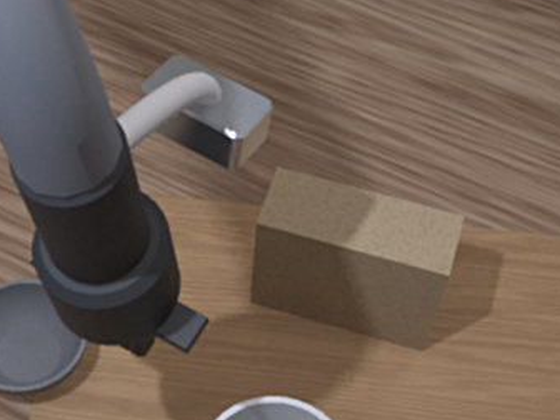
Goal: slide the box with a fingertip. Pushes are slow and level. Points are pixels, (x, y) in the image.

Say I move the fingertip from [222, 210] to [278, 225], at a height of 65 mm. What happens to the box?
It slides along with almost no turn.
